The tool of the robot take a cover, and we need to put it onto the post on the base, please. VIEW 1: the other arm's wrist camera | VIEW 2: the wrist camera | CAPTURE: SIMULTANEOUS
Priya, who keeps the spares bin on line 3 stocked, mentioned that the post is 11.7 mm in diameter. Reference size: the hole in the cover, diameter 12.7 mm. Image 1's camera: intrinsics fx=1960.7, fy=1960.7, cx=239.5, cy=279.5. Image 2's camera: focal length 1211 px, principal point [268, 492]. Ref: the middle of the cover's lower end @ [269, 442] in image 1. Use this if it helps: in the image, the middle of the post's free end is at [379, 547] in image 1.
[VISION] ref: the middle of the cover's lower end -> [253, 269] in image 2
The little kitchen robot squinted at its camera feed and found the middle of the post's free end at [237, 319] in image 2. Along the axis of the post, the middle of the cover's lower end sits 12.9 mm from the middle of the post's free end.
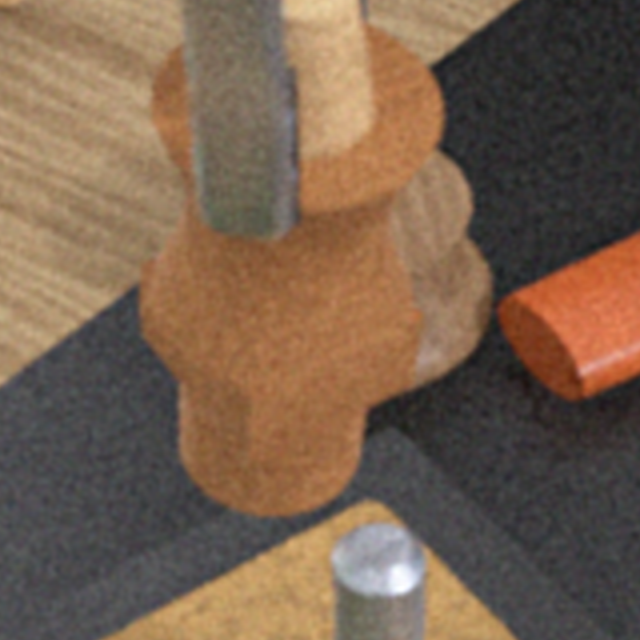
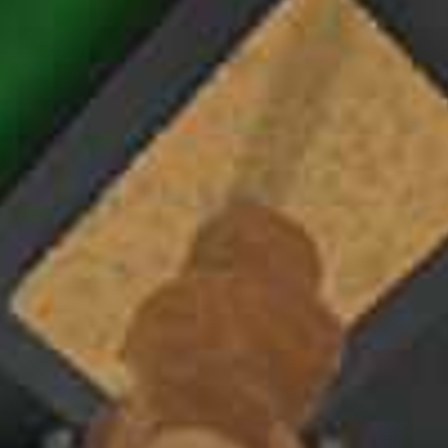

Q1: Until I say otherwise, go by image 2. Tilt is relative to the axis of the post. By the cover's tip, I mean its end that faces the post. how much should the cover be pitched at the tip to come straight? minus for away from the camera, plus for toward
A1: -7°
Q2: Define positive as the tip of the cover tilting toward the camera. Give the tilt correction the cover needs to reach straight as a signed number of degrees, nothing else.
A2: -7
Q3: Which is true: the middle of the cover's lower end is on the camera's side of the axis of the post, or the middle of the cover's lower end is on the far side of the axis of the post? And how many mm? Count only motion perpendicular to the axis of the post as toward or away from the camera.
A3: Camera's side, 14 mm
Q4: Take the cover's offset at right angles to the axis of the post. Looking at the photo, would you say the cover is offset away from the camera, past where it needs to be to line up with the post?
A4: No
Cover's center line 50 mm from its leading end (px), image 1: [292, 153]
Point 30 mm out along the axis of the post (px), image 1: [379, 373]
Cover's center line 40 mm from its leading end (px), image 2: [215, 406]
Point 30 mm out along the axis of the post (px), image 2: [231, 396]
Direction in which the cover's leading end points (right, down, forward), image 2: [0.12, -0.60, 0.79]
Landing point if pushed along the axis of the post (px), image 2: [254, 242]
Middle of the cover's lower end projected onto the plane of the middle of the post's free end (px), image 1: [273, 513]
